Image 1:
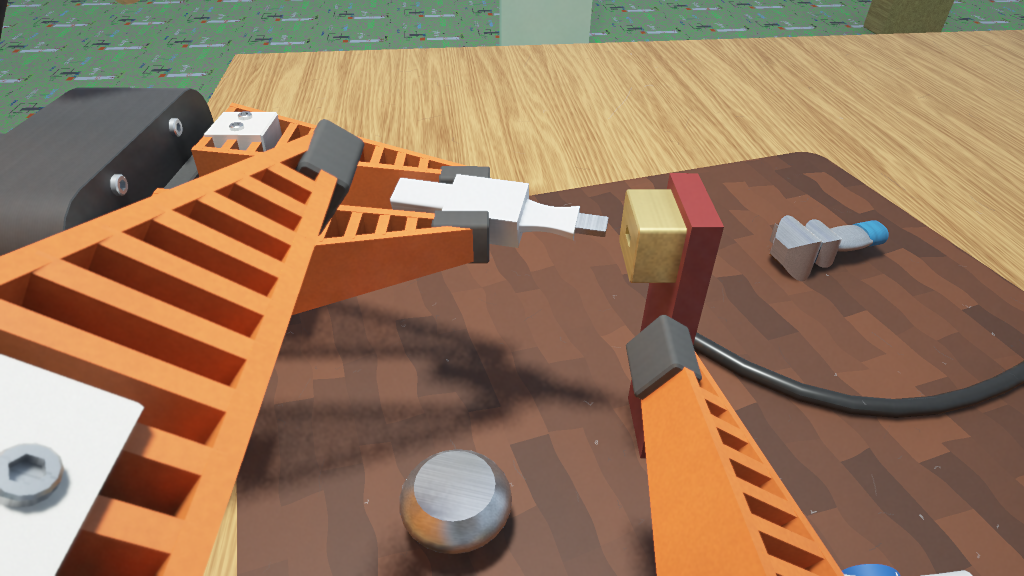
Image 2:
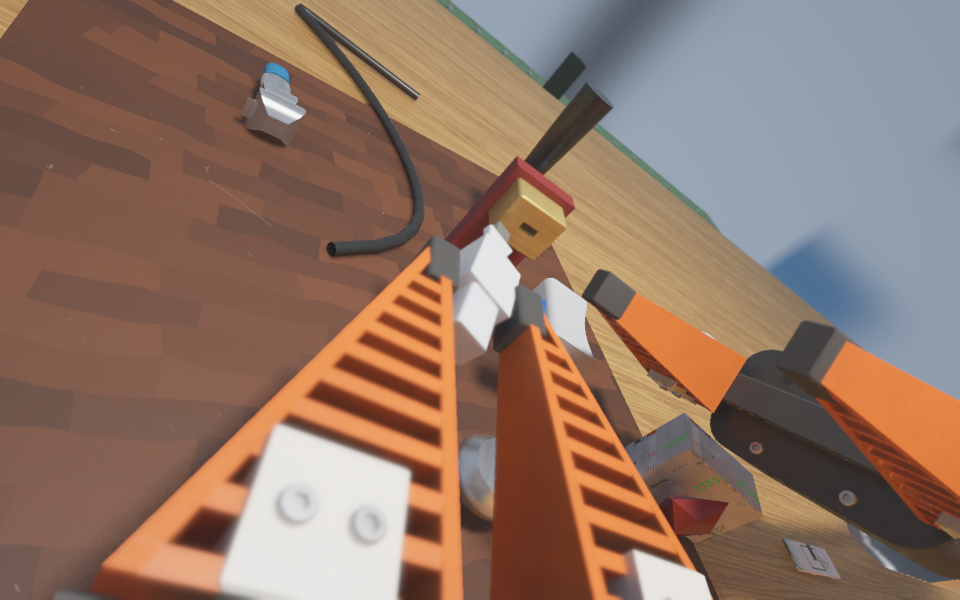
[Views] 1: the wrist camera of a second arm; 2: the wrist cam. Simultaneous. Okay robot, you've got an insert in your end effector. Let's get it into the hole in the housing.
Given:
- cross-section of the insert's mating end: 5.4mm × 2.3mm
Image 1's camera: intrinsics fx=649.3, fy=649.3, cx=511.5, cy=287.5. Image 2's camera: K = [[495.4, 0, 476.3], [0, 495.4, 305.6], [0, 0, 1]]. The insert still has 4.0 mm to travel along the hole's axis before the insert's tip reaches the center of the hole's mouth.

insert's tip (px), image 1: (606, 227)
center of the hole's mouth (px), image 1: (627, 235)
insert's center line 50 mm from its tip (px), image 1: (429, 202)
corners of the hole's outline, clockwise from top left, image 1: (626, 223), (630, 237), (629, 247), (625, 233)
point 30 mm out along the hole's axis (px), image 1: (510, 235)
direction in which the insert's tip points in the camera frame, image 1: [0.97, 0.15, -0.17]
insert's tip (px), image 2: (502, 229)
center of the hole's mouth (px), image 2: (528, 229)
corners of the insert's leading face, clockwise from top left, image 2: (493, 224), (499, 220), (510, 234), (504, 238)
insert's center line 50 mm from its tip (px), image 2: (468, 319)
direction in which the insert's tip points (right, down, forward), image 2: [0.20, -0.53, 0.82]
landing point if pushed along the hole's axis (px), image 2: (501, 222)
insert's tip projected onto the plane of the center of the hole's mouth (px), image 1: (621, 227)
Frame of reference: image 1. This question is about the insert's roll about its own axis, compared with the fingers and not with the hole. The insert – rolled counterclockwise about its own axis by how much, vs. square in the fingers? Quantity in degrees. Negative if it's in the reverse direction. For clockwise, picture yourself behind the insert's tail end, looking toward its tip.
-15
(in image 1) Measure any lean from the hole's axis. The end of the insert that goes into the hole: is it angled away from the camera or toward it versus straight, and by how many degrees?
Toward the camera, 12°
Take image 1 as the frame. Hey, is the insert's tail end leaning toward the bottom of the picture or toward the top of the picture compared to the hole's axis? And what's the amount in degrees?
up, 8 deg
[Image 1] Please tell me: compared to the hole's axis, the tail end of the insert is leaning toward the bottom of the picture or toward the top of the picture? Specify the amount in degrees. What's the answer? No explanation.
up, 8 deg
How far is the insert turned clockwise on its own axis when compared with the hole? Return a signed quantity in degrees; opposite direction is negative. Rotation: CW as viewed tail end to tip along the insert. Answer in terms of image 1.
13
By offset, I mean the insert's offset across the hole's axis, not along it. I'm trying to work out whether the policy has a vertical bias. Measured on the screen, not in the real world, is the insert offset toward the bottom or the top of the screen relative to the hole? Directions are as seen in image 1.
Top
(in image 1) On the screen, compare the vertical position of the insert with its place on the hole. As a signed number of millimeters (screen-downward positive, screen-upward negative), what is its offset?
-2.2 mm
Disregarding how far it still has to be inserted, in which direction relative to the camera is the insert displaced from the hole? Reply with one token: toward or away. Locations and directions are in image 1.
away
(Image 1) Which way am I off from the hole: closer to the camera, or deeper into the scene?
Deeper into the scene.
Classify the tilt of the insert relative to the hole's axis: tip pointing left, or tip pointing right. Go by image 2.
right
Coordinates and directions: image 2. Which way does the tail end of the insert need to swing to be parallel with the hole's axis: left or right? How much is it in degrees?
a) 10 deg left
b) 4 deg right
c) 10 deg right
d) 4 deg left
c
